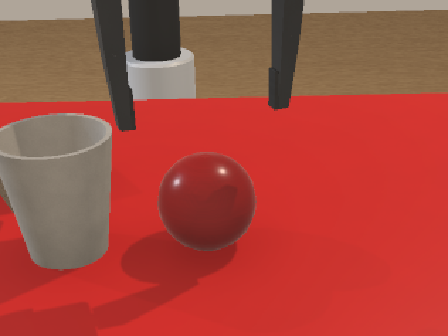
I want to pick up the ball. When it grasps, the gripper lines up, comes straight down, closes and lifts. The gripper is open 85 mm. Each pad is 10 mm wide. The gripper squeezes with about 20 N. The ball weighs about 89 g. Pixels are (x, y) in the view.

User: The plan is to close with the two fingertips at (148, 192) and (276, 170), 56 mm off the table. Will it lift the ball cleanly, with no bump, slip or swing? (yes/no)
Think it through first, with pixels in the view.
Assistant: Way in: clear.
The fingers overlap it by 6 mm from their tips.
They meet a corner or a slope.
That's too steep for friction to hold.
Answer: no
